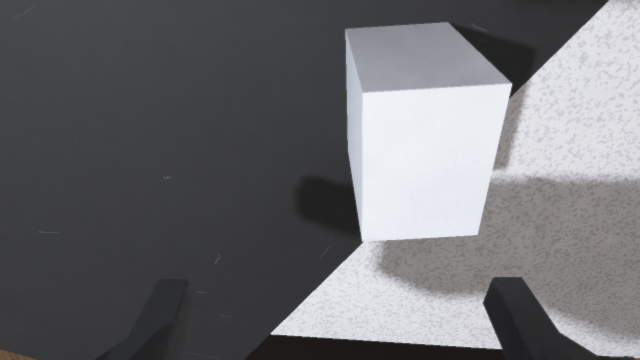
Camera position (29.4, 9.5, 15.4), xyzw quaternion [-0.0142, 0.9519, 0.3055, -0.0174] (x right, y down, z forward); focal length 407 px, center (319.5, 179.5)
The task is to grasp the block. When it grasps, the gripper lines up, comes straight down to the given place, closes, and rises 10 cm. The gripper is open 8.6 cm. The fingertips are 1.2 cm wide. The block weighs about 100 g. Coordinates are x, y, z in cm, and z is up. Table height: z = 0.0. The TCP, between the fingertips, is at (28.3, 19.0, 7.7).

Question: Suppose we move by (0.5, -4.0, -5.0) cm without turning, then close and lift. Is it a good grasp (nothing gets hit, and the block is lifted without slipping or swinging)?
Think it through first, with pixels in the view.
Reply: Open fingertips: (193, 90) and (451, 92)
Their height above the table: 2.7 cm
Way in: a finger hits the block at (494, 158).
Answer: No.

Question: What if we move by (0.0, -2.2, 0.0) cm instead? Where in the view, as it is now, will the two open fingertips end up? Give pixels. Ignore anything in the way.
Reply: (179, 237) and (510, 236)

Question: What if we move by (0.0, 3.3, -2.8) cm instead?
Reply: (221, 290) and (439, 288)

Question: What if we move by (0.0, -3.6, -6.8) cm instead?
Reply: (220, 81) and (449, 83)

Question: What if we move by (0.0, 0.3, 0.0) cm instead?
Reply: (194, 298) and (483, 296)

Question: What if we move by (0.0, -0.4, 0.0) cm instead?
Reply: (190, 282) and (491, 281)

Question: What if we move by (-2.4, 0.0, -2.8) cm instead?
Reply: (280, 227) and (524, 227)

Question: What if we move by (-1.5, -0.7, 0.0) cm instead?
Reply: (241, 277) and (543, 275)
